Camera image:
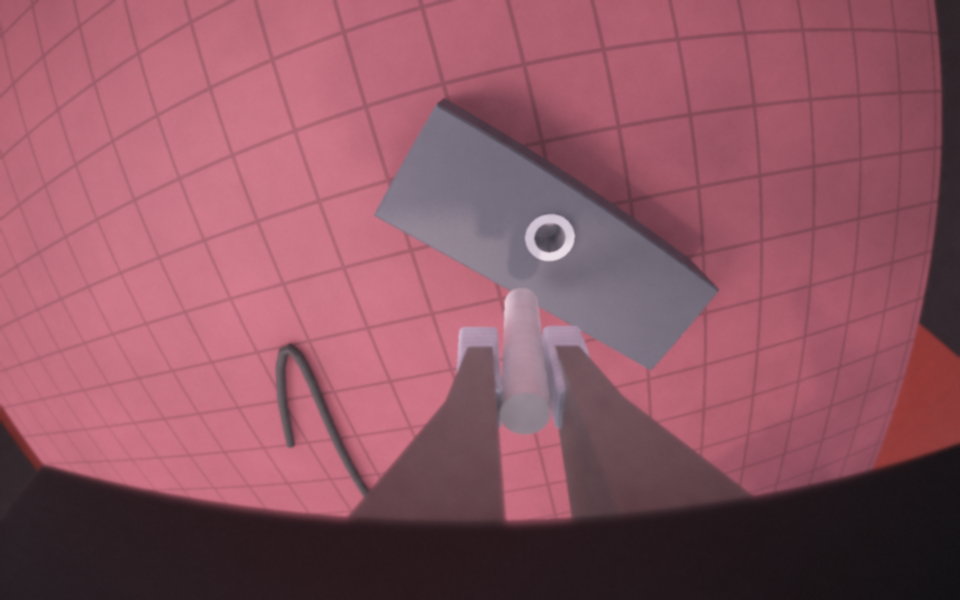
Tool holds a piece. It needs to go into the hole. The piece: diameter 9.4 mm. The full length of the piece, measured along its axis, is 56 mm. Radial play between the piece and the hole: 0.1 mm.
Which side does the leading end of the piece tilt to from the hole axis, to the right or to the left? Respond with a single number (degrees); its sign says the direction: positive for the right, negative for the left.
2
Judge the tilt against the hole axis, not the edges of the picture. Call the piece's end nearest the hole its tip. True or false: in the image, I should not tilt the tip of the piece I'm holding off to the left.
False
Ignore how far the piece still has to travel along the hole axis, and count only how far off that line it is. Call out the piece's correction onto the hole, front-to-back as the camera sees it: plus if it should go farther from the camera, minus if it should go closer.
-12.3 mm
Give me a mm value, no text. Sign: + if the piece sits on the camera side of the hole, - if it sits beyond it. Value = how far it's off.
-12.3
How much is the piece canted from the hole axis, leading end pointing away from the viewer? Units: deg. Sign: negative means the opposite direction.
7
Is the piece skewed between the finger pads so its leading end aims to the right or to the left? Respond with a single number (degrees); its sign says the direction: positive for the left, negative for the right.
-4
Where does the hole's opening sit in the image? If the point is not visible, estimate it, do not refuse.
(550, 237)
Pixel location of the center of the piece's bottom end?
(521, 303)
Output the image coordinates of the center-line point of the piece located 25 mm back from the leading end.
(522, 341)
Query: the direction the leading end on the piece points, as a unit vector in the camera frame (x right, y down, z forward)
[0.06, -0.36, 0.93]
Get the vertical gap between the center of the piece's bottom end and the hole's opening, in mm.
13.0 mm
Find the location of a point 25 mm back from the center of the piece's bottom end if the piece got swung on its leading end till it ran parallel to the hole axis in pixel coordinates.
(528, 350)
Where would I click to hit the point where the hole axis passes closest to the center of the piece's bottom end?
(556, 253)
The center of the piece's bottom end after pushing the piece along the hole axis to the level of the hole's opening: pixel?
(518, 283)
